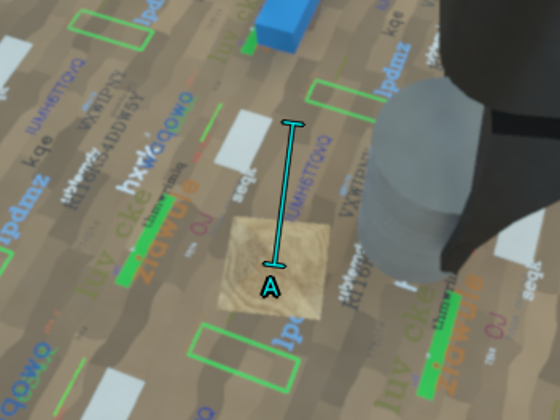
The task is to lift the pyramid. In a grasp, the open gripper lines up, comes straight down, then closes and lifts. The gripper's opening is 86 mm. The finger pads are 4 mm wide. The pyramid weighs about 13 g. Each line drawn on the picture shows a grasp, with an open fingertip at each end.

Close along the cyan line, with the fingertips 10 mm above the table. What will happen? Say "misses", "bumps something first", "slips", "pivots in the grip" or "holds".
bumps something first
